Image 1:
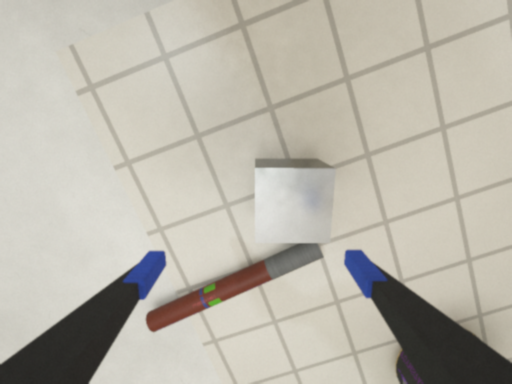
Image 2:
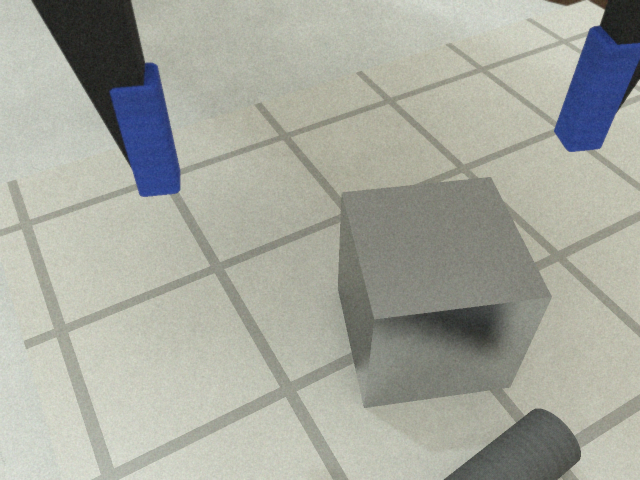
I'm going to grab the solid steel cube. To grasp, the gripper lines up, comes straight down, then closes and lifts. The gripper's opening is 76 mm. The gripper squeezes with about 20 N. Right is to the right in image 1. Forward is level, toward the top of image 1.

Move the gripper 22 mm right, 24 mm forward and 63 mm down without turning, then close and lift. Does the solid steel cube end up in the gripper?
Yes

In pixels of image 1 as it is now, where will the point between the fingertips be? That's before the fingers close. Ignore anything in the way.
(289, 174)

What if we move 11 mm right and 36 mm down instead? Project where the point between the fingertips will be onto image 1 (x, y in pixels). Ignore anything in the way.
(275, 226)

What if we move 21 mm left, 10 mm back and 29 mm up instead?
(193, 327)

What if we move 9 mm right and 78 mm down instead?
(267, 205)

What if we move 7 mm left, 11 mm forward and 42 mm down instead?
(242, 205)

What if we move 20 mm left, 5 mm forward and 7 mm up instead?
(206, 254)

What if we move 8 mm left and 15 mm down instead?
(238, 243)

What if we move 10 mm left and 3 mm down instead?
(231, 254)

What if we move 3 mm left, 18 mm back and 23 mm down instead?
(249, 267)
